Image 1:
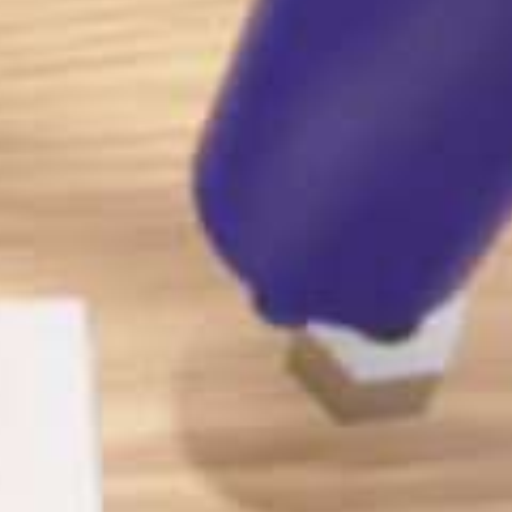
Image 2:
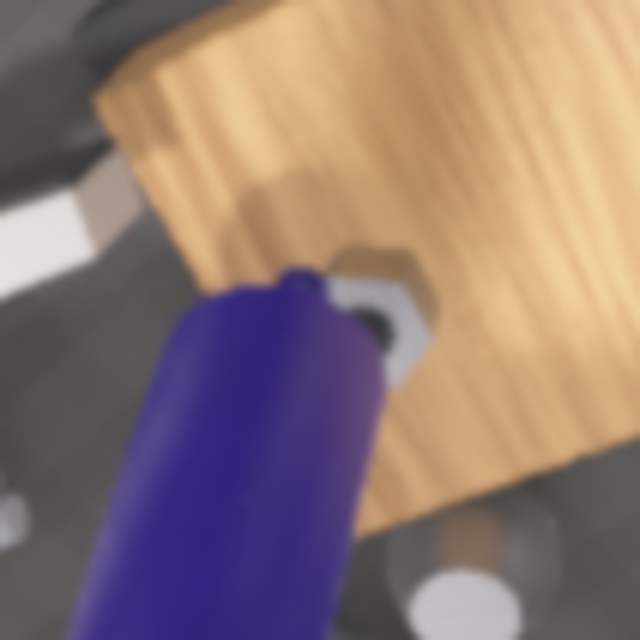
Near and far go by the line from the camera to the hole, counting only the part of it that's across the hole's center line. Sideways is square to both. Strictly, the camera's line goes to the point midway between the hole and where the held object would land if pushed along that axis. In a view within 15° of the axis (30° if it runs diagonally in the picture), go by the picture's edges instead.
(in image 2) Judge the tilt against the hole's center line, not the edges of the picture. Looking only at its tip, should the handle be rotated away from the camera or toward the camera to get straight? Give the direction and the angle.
Away from the camera, 6°
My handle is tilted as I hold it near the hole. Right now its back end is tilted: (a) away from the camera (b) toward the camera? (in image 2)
a
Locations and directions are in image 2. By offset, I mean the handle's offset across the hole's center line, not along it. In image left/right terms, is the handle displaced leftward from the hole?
Yes
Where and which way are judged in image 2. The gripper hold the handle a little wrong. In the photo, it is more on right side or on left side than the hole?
Left side
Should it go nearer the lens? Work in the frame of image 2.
No
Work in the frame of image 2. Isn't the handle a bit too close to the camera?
Yes
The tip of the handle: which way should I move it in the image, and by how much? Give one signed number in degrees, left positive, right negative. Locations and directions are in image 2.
-3°
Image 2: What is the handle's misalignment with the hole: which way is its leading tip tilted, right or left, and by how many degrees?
Left, 3 degrees
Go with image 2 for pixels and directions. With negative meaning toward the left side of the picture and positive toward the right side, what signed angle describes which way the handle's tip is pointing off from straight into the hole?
-3°
